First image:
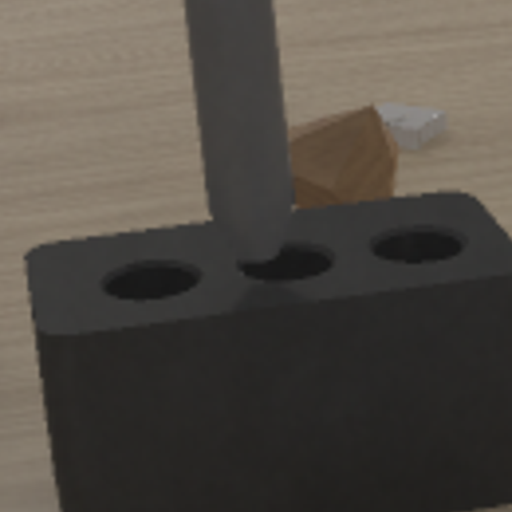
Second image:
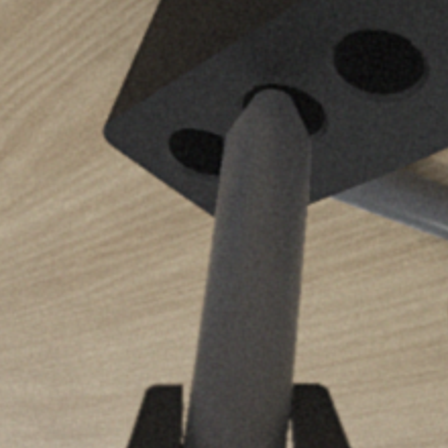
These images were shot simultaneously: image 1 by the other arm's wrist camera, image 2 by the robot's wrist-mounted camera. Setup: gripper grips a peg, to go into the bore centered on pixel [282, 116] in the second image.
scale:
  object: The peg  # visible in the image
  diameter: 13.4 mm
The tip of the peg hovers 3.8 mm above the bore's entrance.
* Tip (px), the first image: (258, 257)
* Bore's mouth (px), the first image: (286, 261)
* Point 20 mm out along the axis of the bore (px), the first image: (278, 140)
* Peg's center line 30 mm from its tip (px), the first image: (235, 63)
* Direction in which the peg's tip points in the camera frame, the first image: [0.08, 0.96, 0.28]
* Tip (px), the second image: (273, 101)
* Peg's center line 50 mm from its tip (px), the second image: (239, 411)
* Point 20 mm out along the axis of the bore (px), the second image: (255, 213)
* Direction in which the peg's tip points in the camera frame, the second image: [0.12, -0.79, 0.61]
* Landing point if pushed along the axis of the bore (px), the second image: (277, 83)
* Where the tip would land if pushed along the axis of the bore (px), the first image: (259, 280)
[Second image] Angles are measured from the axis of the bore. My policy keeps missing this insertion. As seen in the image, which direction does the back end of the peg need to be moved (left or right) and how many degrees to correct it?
Left, 8.0 degrees
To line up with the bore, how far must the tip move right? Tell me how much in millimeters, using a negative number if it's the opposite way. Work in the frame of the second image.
2
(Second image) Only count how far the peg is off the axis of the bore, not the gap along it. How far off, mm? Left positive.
2 mm
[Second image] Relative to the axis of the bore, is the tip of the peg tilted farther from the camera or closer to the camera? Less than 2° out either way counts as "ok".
Closer
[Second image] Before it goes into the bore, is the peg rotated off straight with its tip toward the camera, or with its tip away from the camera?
It's rotated with its tip toward the camera.
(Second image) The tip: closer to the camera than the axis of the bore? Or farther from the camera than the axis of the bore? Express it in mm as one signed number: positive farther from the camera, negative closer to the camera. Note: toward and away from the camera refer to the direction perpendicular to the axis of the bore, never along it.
-8
